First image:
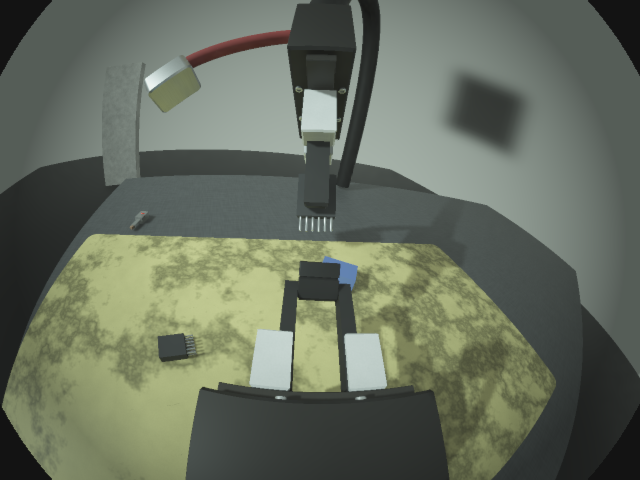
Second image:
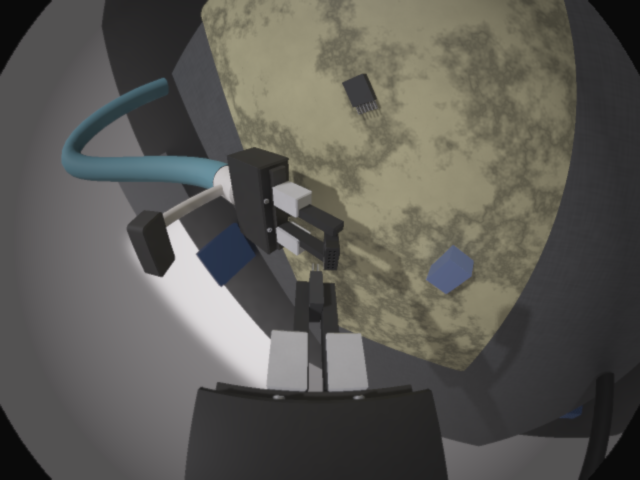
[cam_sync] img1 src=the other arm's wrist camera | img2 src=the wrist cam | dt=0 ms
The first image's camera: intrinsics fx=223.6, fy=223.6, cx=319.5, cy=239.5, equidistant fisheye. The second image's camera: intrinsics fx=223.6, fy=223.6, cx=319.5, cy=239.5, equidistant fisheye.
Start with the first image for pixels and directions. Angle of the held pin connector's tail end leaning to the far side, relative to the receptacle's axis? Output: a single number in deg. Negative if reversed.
0
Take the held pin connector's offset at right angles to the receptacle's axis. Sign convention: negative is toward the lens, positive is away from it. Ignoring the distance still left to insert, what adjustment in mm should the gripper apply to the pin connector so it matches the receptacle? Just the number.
13.6
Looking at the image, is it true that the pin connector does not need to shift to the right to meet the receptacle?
No
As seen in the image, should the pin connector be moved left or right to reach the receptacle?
Right
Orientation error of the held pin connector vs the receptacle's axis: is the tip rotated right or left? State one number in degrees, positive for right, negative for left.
2
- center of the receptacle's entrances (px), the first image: (319, 262)
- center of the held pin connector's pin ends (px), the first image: (315, 231)
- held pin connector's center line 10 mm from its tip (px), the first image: (316, 214)
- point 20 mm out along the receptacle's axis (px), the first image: (321, 230)
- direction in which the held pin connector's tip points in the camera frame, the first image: [-0.03, 1.00, -0.08]
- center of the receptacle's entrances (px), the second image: (331, 260)
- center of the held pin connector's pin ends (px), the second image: (314, 273)
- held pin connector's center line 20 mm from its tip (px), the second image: (314, 296)
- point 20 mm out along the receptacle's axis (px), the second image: (333, 280)
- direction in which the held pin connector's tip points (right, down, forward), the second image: [-0.02, -0.62, 0.78]
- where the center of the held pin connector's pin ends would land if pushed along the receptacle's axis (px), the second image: (314, 255)
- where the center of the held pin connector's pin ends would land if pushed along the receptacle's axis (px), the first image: (313, 262)
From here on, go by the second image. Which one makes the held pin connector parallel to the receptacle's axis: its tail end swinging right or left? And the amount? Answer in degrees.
0°
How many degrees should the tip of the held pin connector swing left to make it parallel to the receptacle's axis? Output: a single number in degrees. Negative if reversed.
0
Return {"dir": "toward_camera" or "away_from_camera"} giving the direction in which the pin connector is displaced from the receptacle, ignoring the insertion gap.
{"dir": "toward_camera"}
